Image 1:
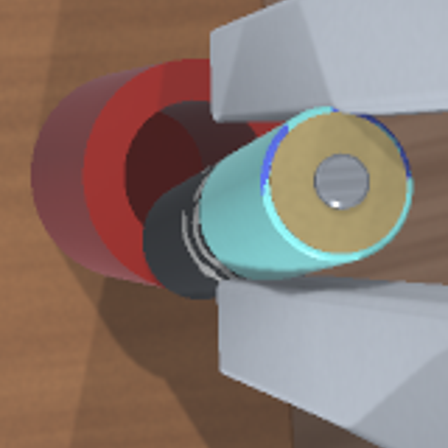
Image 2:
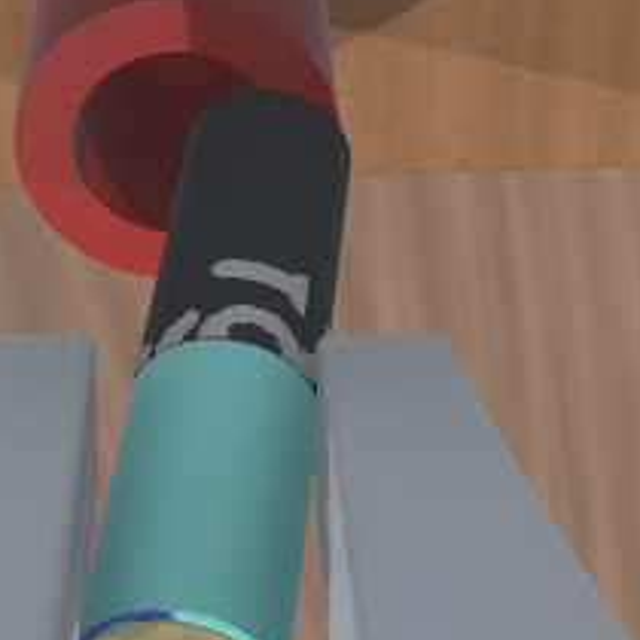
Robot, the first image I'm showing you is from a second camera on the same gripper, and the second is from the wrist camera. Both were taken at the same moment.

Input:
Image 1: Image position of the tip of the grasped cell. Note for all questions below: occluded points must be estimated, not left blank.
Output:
[199, 241]

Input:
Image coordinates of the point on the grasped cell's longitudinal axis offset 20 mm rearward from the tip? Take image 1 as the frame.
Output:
[252, 218]

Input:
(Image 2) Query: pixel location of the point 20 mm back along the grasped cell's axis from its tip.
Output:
[233, 359]

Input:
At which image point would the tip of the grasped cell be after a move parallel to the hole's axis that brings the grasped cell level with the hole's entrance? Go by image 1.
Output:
[196, 240]

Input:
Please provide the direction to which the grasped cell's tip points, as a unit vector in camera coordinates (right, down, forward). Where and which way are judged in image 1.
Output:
[-0.18, 0.16, 0.97]

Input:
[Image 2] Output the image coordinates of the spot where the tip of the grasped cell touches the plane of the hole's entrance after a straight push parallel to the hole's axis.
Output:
[268, 147]

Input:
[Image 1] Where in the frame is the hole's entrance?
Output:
[196, 175]

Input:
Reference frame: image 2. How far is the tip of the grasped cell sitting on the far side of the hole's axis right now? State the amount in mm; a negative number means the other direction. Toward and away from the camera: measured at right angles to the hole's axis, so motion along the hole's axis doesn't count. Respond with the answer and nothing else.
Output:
0

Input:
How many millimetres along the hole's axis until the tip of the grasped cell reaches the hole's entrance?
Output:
1 mm

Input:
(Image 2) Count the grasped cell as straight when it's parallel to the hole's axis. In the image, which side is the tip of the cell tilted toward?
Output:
Right

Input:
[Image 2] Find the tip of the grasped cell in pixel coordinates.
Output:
[269, 154]

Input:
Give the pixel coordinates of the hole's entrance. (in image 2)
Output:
[177, 144]

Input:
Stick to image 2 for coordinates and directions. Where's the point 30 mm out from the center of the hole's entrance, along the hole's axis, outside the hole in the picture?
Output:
[170, 442]

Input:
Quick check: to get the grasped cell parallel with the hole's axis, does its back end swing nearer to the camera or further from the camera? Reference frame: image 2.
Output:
Nearer

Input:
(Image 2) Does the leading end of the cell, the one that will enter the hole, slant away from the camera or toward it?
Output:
toward
